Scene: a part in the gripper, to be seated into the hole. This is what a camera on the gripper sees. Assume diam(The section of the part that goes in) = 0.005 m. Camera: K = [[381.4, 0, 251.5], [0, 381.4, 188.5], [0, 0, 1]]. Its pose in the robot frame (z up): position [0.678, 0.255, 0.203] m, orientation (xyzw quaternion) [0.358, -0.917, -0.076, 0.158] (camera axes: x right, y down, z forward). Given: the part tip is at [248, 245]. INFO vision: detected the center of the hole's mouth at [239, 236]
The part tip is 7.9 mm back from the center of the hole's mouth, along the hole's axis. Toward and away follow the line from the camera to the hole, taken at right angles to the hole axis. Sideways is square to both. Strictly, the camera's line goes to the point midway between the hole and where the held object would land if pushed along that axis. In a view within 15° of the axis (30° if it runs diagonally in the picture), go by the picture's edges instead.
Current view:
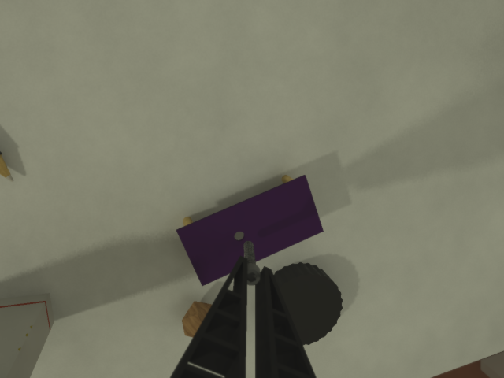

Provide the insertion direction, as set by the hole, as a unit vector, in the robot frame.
[0.00, 0.00, -1.00]
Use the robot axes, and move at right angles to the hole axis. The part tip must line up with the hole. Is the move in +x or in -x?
+x
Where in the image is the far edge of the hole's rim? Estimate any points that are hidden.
[241, 240]
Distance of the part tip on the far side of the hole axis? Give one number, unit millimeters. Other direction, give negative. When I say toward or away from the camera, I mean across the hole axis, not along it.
3
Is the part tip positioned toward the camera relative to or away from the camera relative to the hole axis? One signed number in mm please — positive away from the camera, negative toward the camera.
3
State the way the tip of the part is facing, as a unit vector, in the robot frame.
[-0.17, -0.10, -0.98]
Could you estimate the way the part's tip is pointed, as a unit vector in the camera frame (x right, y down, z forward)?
[-0.04, -0.21, 0.98]
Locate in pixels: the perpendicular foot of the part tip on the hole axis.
[242, 242]
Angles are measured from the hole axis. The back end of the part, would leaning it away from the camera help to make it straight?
Yes
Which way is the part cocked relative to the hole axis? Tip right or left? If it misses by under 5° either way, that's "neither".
Right
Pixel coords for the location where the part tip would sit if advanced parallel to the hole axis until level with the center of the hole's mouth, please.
[245, 239]
